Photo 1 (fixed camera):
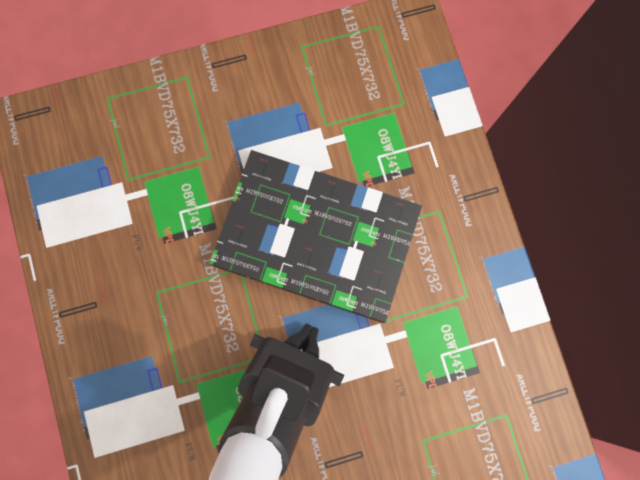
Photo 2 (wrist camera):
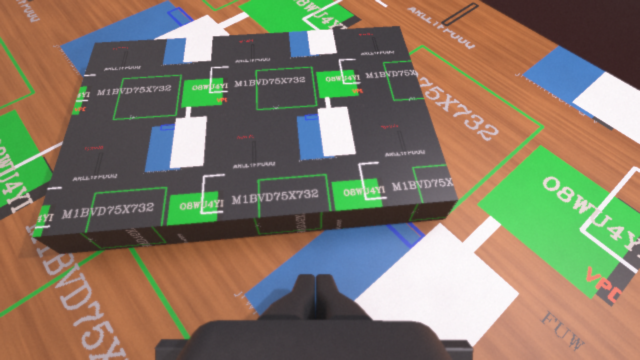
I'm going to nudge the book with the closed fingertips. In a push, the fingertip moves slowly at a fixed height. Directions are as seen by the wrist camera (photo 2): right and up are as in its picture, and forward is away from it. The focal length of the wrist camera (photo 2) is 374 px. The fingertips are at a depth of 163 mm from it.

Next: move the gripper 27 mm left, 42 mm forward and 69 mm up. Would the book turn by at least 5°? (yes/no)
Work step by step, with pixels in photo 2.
The push goes from [315, 298] to [266, 149].
In photo 2, it goes mostly up.
The center of mass is at [254, 123].
The push's line passes through the center of mass.
Pushing up, through the center of mass, slides it with almost no turn.
Answer: no
